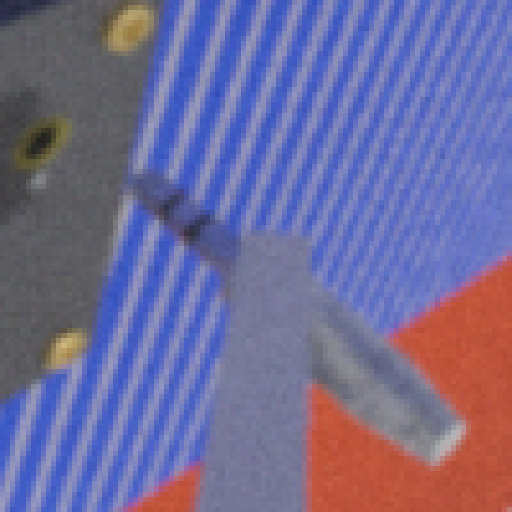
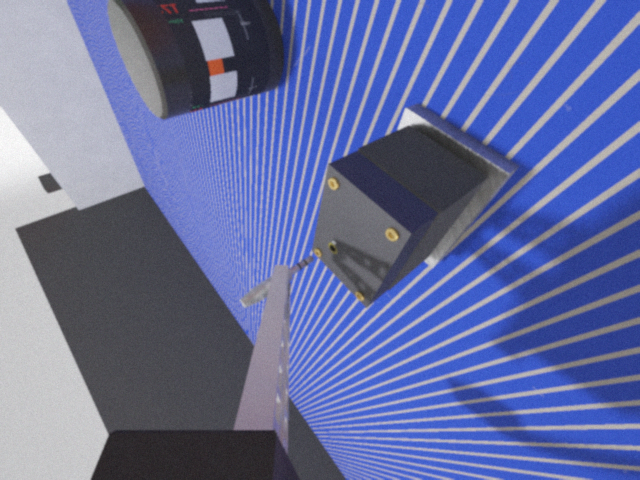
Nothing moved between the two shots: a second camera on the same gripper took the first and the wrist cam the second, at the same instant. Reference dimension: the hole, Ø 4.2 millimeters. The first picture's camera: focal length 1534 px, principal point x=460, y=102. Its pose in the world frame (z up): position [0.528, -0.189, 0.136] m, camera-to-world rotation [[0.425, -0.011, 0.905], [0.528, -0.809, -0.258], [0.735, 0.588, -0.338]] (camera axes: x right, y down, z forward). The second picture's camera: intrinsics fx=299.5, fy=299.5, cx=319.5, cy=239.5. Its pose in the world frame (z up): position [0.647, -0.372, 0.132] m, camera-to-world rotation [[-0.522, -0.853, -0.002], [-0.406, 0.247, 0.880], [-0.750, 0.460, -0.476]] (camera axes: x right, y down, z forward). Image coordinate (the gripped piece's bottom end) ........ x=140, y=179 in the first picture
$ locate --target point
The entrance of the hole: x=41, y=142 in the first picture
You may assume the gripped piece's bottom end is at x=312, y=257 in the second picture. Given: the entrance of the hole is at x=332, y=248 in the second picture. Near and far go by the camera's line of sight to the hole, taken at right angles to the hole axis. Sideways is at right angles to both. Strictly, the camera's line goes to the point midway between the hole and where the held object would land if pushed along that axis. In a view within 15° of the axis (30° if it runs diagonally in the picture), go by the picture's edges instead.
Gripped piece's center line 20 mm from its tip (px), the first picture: x=296, y=314
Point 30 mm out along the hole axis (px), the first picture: x=265, y=350
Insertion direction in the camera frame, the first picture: [-0.73, -0.59, 0.34]
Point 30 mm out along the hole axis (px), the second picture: x=281, y=281
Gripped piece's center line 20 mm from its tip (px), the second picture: x=277, y=280
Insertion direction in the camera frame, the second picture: [0.75, -0.46, 0.48]
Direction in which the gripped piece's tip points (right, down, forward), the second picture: [0.76, -0.48, 0.45]
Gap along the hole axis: 10 mm
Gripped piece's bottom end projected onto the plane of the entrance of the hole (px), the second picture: x=328, y=247
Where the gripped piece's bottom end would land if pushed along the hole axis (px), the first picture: x=67, y=113
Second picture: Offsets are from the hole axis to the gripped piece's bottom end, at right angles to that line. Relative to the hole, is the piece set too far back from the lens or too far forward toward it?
Too far back from the lens, 3 mm.
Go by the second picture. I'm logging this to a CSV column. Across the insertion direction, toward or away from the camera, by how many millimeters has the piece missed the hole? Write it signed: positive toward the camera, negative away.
-3
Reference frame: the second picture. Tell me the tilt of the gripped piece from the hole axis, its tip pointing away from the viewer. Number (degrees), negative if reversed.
-2
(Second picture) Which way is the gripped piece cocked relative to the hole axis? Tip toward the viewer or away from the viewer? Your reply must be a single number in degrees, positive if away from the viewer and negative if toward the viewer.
-2
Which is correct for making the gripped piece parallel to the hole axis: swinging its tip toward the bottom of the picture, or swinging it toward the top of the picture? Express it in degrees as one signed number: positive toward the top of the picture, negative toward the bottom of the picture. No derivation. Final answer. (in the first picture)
1
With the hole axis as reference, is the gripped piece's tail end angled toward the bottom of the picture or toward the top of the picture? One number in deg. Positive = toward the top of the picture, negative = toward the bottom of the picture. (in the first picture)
1
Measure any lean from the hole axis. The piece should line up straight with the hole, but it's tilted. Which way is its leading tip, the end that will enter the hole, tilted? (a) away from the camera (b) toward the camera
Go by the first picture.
a
